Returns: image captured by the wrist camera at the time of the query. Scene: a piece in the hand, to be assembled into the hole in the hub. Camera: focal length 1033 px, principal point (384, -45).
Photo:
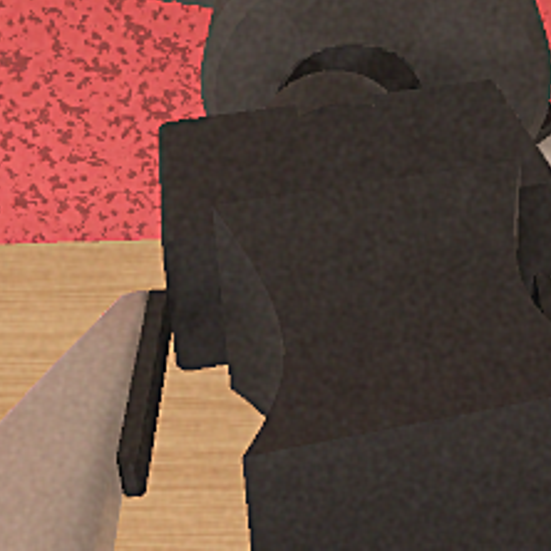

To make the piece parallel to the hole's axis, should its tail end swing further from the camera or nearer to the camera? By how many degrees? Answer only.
6.7° further

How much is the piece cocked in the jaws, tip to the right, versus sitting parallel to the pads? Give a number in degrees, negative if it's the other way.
-10.1

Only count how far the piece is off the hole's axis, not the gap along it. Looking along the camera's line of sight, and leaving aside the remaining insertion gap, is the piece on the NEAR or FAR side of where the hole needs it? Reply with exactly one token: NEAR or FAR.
NEAR

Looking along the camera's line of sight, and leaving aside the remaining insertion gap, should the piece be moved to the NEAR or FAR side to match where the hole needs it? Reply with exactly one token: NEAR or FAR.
FAR

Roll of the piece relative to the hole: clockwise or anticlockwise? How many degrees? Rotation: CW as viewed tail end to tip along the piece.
32.4° clockwise

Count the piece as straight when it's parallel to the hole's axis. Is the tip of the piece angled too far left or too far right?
Too far left

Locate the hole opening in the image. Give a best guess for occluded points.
(352, 107)

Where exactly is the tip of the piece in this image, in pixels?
(327, 132)

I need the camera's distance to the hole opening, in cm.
14.8 cm

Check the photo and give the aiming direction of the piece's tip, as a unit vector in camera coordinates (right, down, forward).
[-0.22, -0.37, 0.90]

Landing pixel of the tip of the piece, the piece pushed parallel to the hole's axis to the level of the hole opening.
(328, 102)

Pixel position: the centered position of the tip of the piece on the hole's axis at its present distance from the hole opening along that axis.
(353, 137)

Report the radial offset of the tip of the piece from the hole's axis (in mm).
3.6
